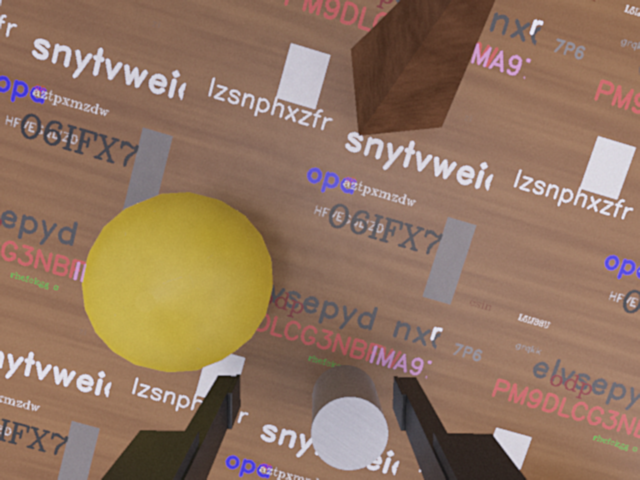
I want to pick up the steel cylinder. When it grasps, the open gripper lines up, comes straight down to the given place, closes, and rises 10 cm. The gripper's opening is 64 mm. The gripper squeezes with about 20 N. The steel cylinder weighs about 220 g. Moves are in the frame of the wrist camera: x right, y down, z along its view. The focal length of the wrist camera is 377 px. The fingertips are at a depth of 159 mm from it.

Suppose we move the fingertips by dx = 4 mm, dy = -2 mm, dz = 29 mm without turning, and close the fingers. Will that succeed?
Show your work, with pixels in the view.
Open fingertips: (260, 363) and (388, 364)
Their height above the table: 6 mm
Way in: clear.
The fingers overlap it by 27 mm from their tips.
They only catch its edge, so the first finger pushes it aside.
Answer: No
